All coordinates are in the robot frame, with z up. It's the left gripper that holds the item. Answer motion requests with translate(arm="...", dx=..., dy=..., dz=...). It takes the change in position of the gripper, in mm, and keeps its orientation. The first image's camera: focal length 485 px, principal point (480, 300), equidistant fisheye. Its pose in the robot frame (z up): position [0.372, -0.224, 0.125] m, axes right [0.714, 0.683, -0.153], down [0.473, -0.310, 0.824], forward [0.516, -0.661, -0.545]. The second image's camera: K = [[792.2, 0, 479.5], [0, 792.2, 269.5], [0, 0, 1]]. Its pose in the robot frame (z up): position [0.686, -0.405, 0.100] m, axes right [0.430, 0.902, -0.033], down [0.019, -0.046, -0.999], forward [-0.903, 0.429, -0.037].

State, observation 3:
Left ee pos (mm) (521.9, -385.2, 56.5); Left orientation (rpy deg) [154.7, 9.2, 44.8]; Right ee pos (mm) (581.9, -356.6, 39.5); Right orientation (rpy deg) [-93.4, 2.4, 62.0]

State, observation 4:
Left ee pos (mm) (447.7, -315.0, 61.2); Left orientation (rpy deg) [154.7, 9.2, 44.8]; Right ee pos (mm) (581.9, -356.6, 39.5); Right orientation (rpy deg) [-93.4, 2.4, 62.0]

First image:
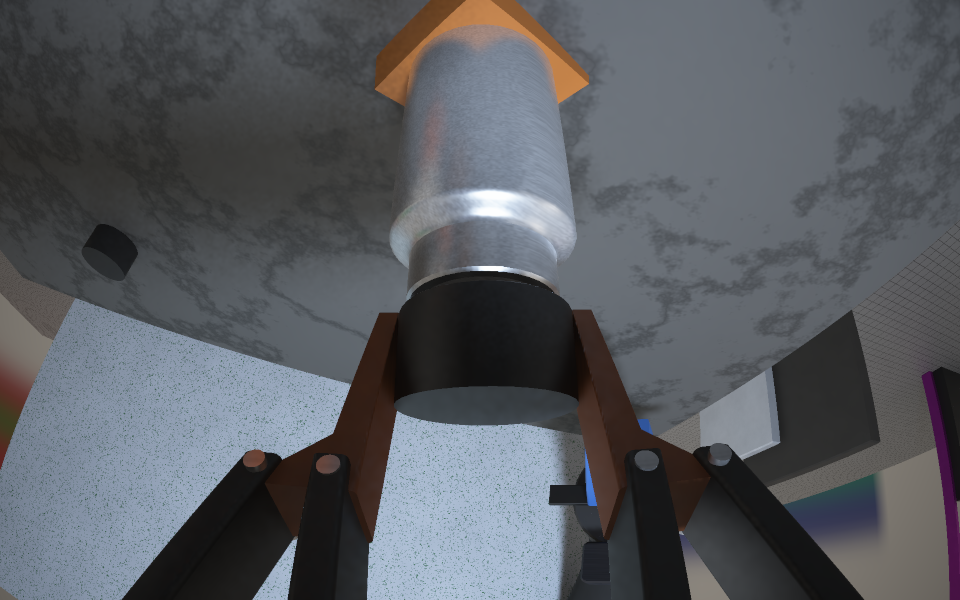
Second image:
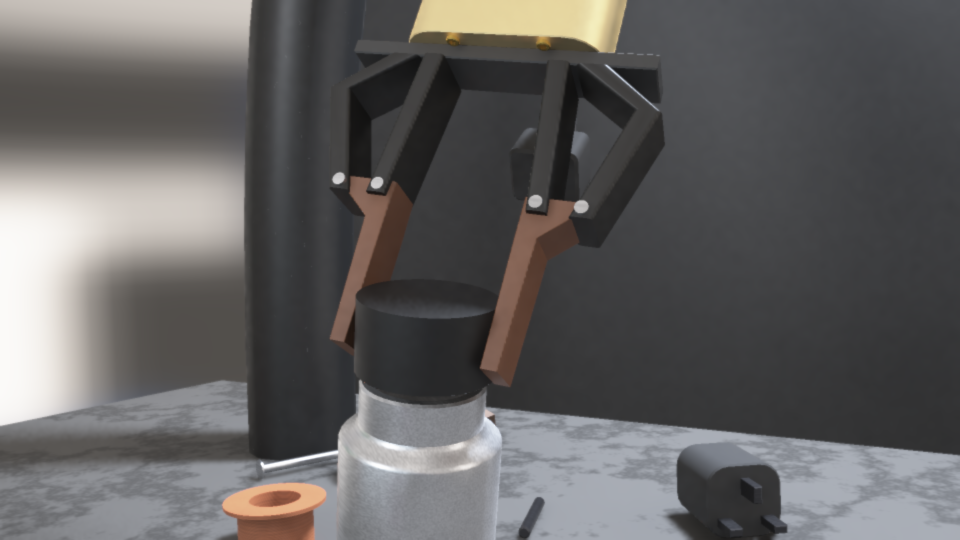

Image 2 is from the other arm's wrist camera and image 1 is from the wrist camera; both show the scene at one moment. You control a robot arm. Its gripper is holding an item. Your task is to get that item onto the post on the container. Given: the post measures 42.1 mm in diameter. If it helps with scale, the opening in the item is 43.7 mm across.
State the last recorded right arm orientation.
[-93.4, 2.4, 62.0]
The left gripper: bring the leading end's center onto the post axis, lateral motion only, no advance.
translate(arm="left", dx=-0.5, dy=-0.3, dz=0.1)
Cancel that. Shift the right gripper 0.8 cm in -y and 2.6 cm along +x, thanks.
translate(arm="right", dx=26.0, dy=-8.0, dz=0.0)
